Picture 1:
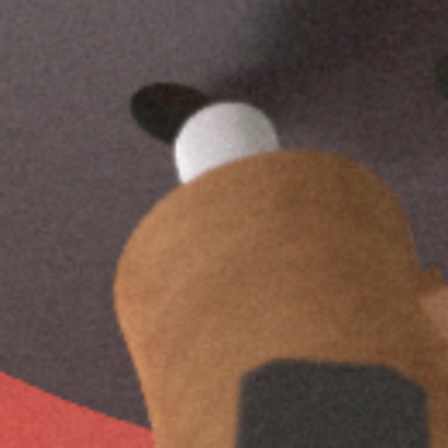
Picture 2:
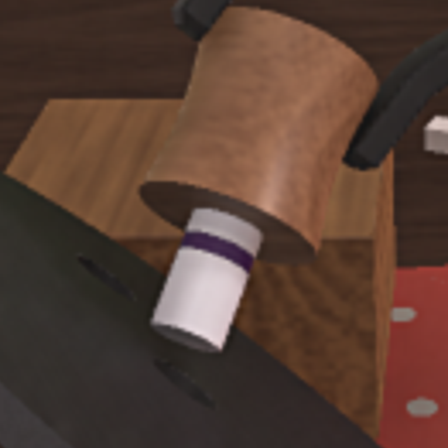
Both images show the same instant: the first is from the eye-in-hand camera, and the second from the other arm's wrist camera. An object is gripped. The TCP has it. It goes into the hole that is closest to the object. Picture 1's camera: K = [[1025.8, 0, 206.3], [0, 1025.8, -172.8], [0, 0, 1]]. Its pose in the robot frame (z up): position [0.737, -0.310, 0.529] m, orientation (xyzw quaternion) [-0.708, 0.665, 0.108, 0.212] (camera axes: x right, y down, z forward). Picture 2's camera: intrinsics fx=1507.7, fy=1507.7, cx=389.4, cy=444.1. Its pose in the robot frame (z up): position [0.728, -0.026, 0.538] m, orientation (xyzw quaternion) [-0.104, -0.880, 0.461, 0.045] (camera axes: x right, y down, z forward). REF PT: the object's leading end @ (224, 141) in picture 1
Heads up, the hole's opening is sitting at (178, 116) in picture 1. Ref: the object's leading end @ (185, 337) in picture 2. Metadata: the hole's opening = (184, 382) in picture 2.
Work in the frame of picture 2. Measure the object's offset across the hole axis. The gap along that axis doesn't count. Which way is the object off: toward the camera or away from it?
Away from the camera, 7 mm.

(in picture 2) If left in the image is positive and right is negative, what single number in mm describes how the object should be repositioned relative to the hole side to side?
-5 mm

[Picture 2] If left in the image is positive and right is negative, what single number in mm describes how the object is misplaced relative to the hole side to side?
+5 mm

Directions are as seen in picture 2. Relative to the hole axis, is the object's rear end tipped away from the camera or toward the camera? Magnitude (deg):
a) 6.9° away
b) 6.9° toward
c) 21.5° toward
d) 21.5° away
d

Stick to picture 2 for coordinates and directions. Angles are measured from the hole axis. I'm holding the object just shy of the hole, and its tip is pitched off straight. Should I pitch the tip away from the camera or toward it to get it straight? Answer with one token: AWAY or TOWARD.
AWAY

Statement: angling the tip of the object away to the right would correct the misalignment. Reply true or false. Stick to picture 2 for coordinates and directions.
false

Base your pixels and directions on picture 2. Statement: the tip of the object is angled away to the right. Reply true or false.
true
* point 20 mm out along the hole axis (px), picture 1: (139, 250)
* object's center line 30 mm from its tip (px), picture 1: (286, 335)
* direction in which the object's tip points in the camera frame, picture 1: [-0.20, -0.38, 0.90]
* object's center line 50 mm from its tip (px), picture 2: (281, 82)
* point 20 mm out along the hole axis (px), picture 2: (256, 291)
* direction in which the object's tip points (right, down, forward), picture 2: [-0.32, 0.93, -0.18]
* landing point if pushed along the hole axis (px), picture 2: (167, 360)
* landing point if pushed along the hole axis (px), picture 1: (231, 110)

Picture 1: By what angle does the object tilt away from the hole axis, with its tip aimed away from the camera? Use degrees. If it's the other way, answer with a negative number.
18.4

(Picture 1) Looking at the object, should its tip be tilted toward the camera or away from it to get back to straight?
toward
